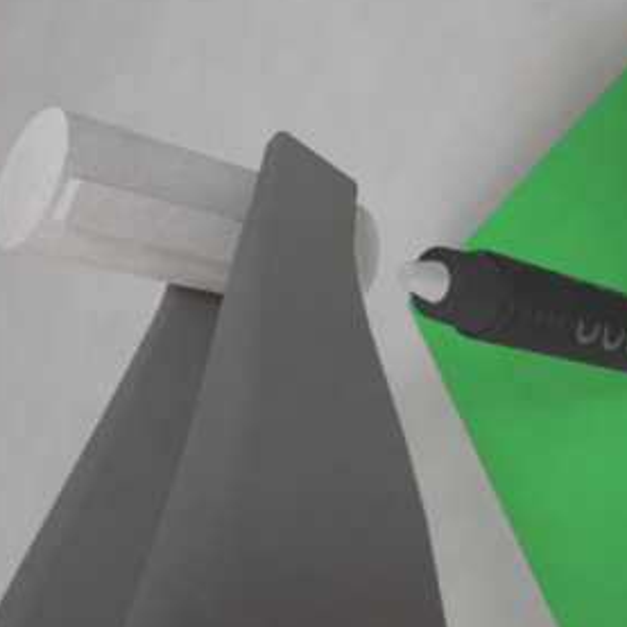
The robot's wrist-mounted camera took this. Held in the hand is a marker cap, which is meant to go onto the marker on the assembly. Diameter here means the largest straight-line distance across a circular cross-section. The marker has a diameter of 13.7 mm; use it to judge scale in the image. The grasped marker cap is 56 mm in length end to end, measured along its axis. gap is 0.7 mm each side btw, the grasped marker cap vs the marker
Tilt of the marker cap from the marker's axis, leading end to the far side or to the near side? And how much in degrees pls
0.0°
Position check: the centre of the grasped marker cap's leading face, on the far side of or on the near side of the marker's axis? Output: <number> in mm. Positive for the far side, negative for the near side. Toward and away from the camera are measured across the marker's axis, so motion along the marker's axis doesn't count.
3
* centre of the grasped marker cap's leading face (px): (341, 258)
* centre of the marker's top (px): (405, 274)
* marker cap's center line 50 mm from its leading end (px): (72, 186)
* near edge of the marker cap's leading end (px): (378, 267)
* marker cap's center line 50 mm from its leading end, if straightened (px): (72, 186)
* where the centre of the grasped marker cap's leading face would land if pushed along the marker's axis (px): (393, 271)
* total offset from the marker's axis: 3 mm
